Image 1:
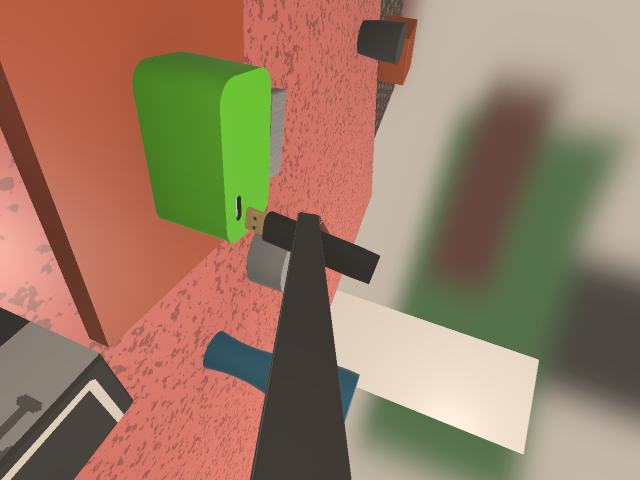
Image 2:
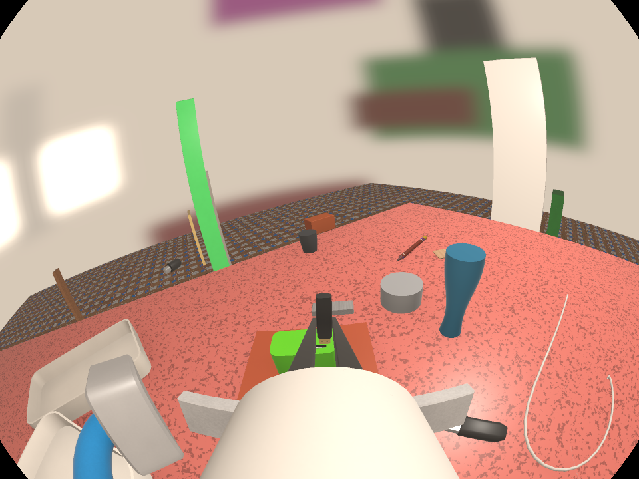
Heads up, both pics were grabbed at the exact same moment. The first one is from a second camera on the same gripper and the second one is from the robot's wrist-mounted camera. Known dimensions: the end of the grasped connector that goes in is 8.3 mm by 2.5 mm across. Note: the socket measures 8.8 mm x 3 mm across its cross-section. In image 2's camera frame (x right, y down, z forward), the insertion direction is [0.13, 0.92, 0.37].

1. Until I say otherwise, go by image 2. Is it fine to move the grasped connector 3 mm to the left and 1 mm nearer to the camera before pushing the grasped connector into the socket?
Not yet. Tilt the grasped connector's back end 5.7° to the left, pivoting on its tip. Then make that move, and push it straight in.
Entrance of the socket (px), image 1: [238, 208]
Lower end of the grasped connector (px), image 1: [247, 217]
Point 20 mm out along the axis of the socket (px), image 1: [297, 226]
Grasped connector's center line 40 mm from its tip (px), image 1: [363, 265]
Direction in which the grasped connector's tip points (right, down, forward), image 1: [-0.91, -0.37, 0.17]
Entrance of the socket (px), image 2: [320, 346]
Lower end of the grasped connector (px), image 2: [324, 342]
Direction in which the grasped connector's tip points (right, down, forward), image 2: [0.03, 0.93, 0.38]
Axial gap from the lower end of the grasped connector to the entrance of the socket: 2 mm
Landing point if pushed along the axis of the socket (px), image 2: [325, 344]
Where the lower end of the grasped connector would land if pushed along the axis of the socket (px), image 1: [241, 215]
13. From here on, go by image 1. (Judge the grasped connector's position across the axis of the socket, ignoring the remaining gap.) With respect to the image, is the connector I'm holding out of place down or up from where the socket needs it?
down
